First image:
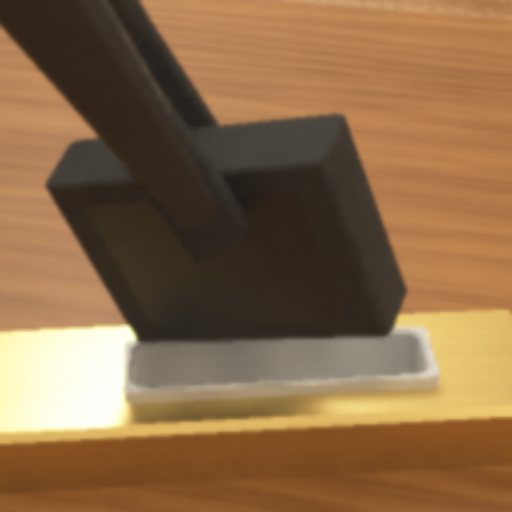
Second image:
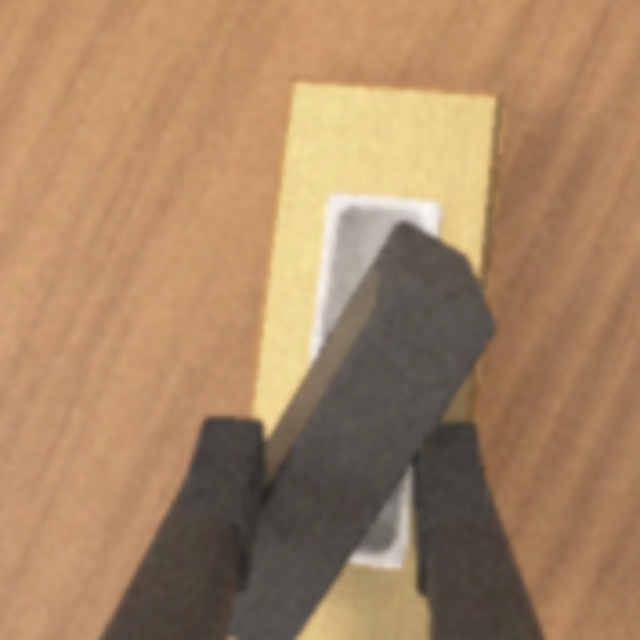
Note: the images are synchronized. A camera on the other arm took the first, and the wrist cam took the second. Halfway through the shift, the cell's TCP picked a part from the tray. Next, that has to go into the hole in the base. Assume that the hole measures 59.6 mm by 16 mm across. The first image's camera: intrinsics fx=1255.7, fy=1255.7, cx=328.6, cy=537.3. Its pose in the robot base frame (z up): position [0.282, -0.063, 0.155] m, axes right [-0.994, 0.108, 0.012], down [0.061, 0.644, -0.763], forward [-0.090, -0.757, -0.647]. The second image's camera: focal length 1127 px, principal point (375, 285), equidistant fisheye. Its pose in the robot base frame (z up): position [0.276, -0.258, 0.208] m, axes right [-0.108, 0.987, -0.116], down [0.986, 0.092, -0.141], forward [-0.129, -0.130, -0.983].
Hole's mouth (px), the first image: (279, 357)
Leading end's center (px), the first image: (267, 316)
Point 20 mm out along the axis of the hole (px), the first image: (278, 269)
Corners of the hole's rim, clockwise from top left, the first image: (133, 343), (417, 330), (430, 371), (132, 386)
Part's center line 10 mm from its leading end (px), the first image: (249, 279)
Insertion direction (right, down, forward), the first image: [-0.01, 0.76, 0.65]
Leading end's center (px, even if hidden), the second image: (347, 387)
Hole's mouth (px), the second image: (365, 377)
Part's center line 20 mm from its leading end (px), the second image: (343, 428)
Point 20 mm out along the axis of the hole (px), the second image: (349, 370)
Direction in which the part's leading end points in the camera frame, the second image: [0.00, -0.22, 0.98]
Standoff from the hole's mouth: 9 mm
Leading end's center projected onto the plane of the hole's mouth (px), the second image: (354, 389)
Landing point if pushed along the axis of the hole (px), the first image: (268, 353)

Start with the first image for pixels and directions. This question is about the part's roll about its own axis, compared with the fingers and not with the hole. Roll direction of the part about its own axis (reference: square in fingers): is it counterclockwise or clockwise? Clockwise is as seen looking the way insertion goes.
Clockwise

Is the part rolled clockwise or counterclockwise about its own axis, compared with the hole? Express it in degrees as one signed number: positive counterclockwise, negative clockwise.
-25

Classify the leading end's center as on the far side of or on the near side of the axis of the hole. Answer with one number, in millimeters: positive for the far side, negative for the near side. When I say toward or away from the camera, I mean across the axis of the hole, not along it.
2

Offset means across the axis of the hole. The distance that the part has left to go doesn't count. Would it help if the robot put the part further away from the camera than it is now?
No

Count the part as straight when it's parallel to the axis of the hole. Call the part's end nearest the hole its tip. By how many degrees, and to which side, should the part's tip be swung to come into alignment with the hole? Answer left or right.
19 degrees, left

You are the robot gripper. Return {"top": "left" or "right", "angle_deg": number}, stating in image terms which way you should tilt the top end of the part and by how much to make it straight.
{"top": "right", "angle_deg": 19}

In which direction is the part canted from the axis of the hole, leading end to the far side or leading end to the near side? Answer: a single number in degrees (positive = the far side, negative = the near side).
10

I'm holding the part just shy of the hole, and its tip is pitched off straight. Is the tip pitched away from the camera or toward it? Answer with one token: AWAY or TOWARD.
AWAY
